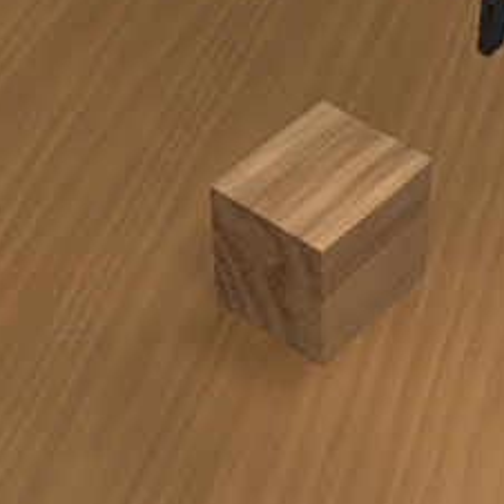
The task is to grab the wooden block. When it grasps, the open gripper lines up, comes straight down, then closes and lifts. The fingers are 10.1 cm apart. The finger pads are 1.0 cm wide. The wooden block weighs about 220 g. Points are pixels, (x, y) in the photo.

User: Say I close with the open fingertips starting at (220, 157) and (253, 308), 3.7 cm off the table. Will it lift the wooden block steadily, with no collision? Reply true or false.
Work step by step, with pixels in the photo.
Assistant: Way in: clear.
The fingers overlap it by 3.6 cm from their tips.
They meet a corner or a slope.
That's too steep for friction to hold.
Answer: false
